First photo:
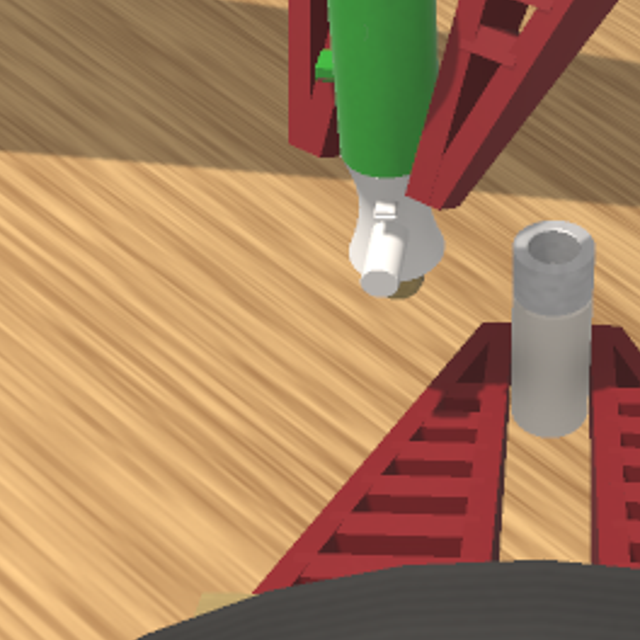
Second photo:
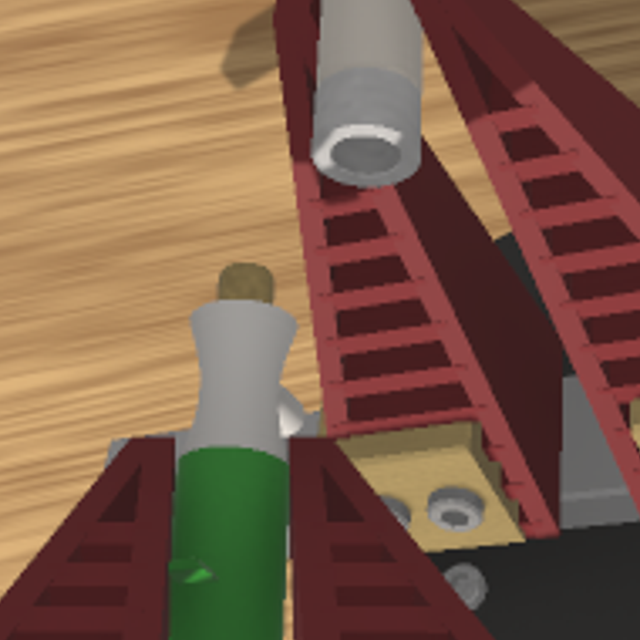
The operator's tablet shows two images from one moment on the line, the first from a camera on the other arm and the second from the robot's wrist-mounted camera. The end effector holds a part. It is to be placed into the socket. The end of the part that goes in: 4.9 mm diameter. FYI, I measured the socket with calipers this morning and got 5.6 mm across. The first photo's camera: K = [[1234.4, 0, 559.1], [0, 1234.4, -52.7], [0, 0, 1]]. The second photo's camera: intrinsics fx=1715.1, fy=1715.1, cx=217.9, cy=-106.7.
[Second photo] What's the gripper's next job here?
Tilt the part's rear end 3.2° toward the camera, pivoting on its tip. Move the part 0.93 cm right and 1.55 cm toward the camera. Then guide it straight in.
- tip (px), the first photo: [399, 283]
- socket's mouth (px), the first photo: [554, 246]
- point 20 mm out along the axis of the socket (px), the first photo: [558, 87]
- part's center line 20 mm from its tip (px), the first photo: [389, 121]
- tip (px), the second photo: [247, 273]
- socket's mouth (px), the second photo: [365, 156]
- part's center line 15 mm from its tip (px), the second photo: [235, 441]
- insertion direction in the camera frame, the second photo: [0.09, -0.73, 0.67]
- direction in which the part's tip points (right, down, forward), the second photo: [0.07, -0.77, 0.63]
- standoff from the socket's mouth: 0.27 cm
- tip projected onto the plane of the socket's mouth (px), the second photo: [249, 247]
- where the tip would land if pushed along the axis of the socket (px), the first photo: [400, 304]
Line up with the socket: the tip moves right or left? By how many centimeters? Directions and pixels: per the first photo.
1.60 cm right
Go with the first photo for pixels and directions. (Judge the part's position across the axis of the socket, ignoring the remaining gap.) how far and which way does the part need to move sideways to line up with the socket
16.0 mm right
